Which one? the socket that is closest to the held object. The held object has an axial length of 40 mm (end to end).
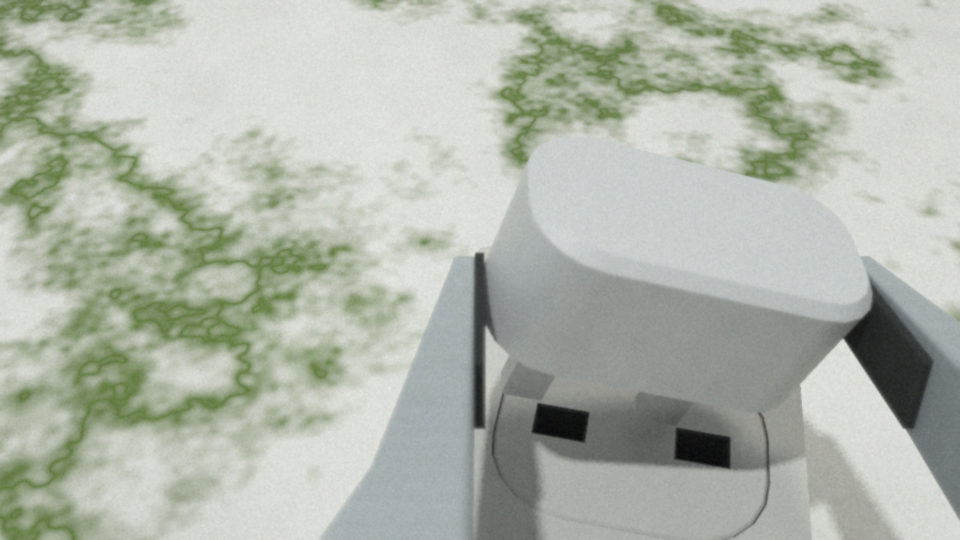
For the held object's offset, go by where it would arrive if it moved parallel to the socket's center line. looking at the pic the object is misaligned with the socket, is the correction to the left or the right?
to the right

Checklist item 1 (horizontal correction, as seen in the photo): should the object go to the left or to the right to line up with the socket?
Right

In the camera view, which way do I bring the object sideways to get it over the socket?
To the right

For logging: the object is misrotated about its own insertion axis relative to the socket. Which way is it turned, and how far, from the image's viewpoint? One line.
counterclockwise 12 degrees

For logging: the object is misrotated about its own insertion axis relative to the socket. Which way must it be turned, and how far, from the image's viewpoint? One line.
clockwise 12 degrees

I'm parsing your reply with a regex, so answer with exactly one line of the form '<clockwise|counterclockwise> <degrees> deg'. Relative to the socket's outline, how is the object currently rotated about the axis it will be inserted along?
counterclockwise 12 deg

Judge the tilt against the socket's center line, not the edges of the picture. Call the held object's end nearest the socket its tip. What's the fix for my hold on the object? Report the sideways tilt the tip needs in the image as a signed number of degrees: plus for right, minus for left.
15°
